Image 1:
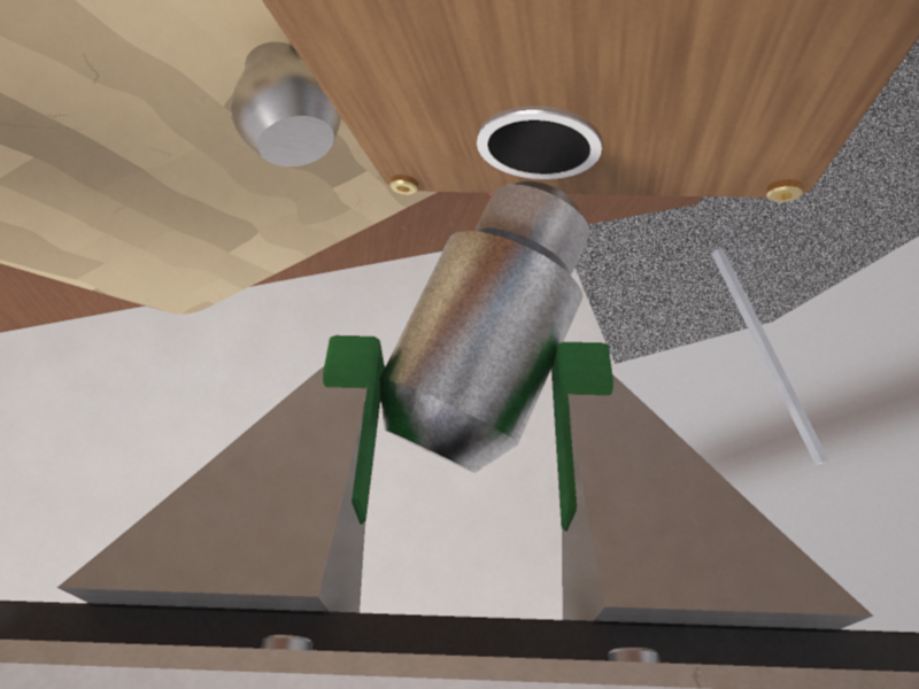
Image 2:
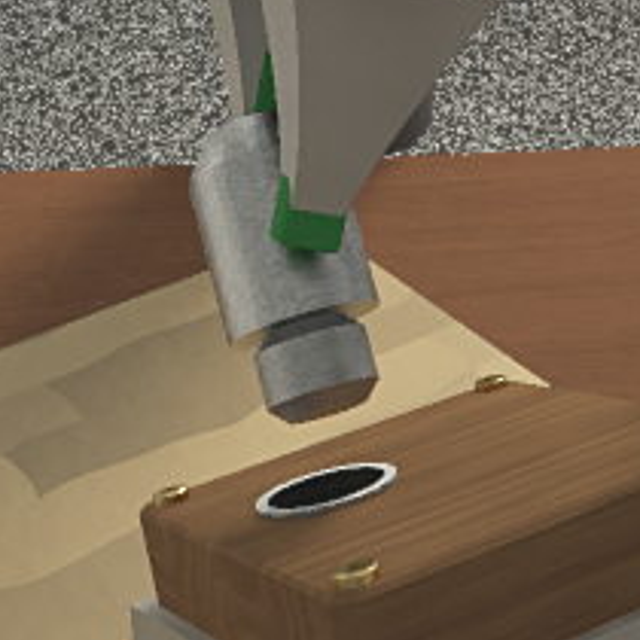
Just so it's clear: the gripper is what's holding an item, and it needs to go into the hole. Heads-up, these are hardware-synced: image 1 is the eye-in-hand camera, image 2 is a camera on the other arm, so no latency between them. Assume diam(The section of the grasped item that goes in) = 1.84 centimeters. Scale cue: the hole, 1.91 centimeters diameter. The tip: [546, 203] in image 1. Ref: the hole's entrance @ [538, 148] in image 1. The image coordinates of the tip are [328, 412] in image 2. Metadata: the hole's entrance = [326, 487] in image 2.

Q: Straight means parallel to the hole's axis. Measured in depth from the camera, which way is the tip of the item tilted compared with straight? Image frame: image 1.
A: Away from the camera
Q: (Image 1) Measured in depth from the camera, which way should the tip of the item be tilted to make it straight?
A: Toward the camera
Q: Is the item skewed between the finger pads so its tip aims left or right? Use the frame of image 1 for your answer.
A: Right
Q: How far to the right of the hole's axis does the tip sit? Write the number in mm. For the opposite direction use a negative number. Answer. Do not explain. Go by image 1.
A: 2
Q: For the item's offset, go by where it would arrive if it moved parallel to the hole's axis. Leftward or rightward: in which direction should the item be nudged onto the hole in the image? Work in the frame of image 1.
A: Leftward
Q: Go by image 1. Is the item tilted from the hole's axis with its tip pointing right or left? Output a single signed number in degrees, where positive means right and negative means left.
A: 17.7
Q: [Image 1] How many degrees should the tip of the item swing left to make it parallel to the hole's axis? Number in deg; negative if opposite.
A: 17.7
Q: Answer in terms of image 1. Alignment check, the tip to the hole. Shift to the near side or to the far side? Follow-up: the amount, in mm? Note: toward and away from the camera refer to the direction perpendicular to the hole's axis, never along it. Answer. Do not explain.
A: Far side, 2 mm
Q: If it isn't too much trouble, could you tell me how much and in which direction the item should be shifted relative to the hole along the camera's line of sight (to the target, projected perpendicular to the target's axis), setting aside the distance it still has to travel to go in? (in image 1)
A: 2 mm away from the camera
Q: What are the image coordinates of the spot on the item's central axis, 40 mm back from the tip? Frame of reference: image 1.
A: [449, 408]
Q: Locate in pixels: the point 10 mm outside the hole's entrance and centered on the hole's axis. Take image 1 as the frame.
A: [532, 198]
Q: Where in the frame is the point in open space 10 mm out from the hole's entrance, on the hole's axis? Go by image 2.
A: [312, 425]
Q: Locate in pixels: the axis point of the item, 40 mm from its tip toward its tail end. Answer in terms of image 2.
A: [263, 171]
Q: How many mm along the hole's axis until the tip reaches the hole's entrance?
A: 12 mm
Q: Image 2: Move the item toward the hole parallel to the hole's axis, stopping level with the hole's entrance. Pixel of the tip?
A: [344, 485]
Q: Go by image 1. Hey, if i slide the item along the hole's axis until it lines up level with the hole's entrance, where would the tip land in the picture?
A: [552, 143]
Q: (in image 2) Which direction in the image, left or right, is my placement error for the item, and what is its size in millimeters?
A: Right, 3 mm
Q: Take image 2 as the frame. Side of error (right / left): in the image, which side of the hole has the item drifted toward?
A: Right
